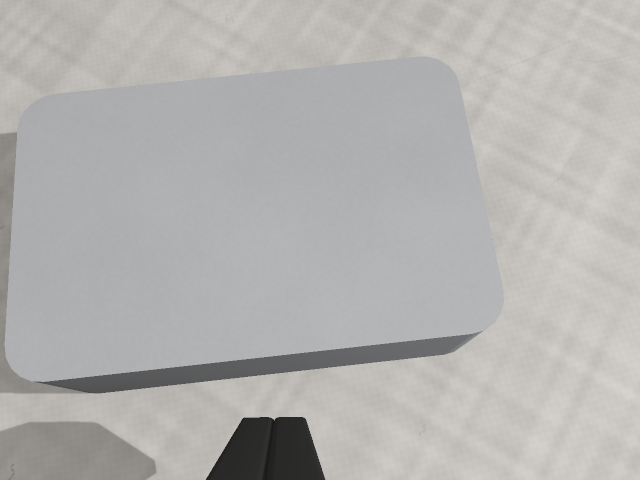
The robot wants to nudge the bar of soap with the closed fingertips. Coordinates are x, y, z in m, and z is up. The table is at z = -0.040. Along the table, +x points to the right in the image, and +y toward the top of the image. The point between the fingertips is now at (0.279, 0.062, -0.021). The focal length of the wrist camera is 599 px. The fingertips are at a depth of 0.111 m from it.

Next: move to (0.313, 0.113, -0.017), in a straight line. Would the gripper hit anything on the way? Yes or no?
Yes

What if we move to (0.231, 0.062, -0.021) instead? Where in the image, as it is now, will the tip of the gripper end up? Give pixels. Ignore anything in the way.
(19, 441)

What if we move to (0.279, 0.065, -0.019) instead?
(275, 424)
